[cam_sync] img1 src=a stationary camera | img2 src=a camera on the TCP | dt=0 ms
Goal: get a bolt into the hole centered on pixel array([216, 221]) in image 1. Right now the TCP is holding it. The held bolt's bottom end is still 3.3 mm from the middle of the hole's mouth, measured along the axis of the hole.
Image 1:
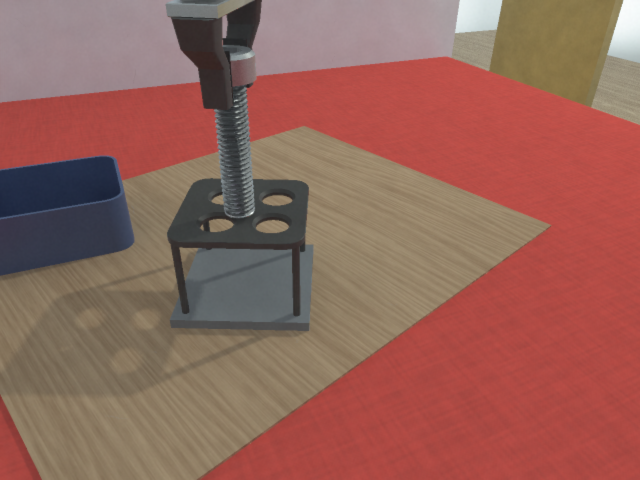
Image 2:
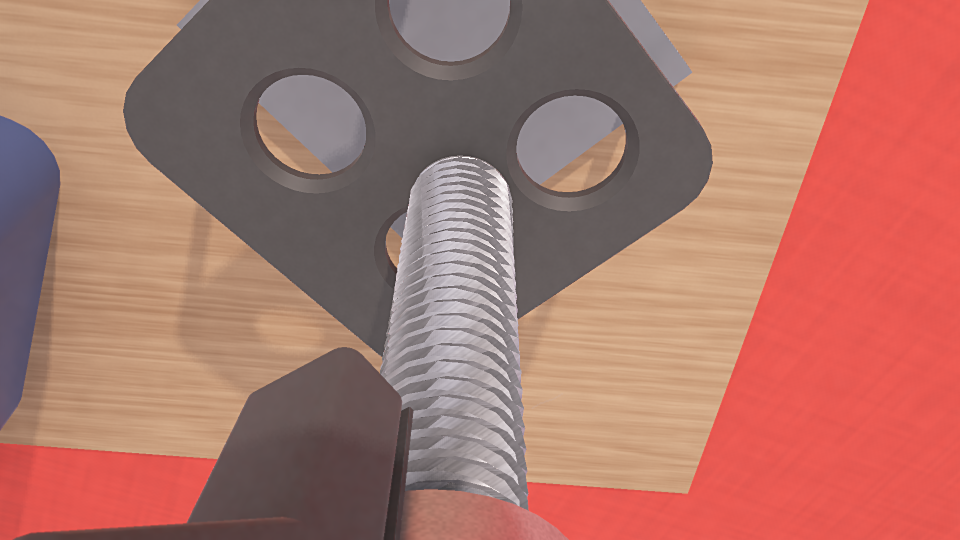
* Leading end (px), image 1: (239, 211)
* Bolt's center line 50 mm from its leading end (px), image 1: (233, 138)
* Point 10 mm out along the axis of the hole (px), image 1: (215, 207)
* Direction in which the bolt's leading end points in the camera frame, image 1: [-0.01, 0.84, 0.54]
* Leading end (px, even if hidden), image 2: (461, 199)
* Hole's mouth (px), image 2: (435, 254)
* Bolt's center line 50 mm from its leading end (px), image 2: (451, 369)
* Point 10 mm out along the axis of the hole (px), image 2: (432, 282)
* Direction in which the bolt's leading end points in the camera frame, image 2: [0.01, -0.55, 0.83]
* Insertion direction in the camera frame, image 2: [0.01, -0.55, 0.83]
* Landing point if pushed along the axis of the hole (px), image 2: (461, 191)
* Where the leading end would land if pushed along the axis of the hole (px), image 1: (240, 216)
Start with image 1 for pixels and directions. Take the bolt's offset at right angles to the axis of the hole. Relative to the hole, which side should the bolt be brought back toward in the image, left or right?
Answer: Left
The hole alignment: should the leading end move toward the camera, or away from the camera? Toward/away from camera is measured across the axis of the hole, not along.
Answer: Toward
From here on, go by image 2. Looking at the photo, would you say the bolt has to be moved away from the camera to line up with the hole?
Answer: Yes
